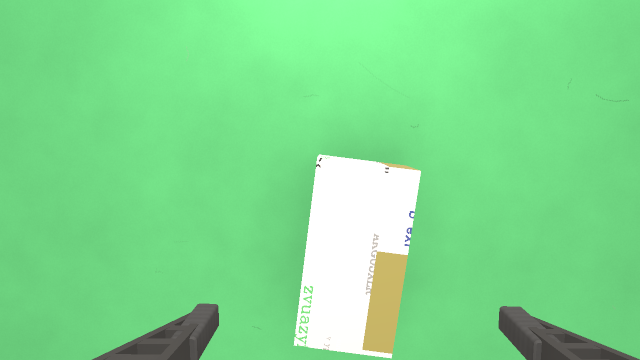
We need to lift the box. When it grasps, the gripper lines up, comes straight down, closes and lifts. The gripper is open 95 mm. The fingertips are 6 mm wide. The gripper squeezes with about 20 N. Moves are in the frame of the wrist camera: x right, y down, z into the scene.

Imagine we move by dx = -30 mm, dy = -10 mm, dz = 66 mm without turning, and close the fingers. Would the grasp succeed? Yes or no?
No
